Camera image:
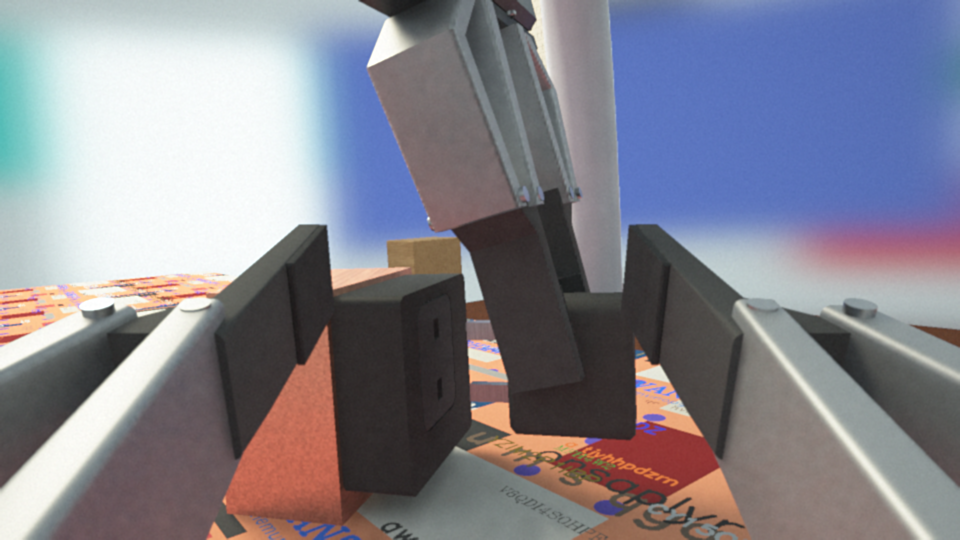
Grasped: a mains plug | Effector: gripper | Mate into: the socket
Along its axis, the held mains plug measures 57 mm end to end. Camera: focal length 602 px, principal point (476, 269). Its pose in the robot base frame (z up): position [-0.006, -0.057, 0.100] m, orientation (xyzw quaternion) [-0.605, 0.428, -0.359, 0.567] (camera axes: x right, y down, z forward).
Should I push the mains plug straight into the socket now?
Yes. It's lined up and straight, so slide it straight in.

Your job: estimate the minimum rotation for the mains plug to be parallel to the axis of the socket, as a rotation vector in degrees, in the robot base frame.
[0, 0, 0]

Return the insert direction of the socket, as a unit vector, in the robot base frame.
[-0.11, 0.99, 0.00]

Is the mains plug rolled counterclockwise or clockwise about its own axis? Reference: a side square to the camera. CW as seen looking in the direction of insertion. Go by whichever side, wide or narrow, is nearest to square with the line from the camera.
Counterclockwise

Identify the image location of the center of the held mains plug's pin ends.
(468, 360)

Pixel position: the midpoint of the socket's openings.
(438, 359)

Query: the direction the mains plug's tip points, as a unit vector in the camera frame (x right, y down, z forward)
[-0.96, 0.02, 0.28]

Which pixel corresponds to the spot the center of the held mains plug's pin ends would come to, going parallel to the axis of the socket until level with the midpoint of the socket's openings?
(437, 360)

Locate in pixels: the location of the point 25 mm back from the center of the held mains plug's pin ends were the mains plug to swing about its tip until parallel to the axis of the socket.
(538, 362)
